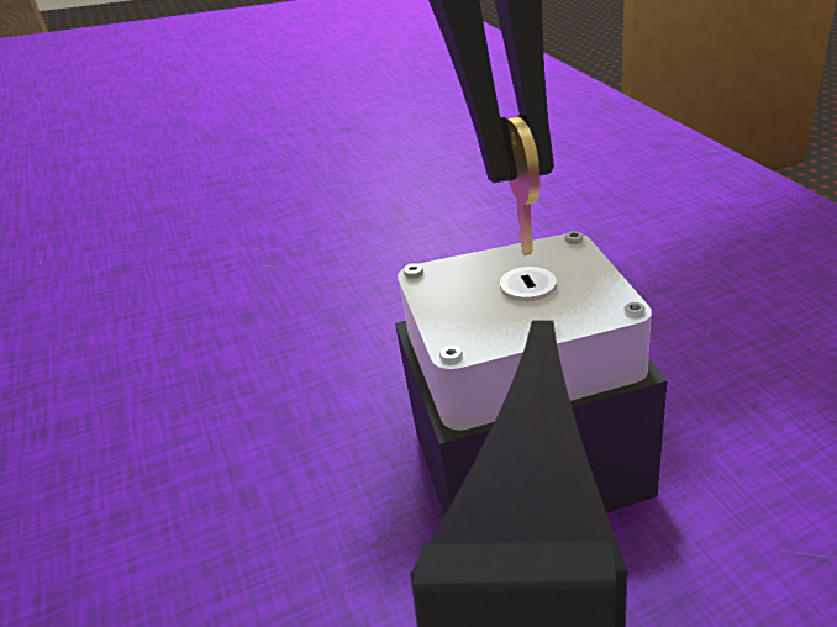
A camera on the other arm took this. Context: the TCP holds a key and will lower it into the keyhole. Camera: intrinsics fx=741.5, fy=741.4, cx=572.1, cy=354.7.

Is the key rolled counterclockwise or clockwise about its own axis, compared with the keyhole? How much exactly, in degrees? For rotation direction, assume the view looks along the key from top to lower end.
0°
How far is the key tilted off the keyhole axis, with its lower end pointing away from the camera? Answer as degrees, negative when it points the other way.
0
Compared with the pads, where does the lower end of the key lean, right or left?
right
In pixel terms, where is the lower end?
(526, 253)
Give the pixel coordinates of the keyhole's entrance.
(528, 281)
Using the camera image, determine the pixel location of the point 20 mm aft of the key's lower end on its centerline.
(522, 194)
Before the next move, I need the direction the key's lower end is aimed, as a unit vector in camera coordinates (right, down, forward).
[0.01, 0.79, 0.62]
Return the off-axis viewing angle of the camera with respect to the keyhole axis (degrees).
58
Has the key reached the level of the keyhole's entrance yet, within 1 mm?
no
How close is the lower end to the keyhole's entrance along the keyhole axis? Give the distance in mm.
9.9 mm
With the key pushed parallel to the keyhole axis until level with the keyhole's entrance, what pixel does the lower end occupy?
(527, 280)
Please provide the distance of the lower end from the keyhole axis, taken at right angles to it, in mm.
0.3
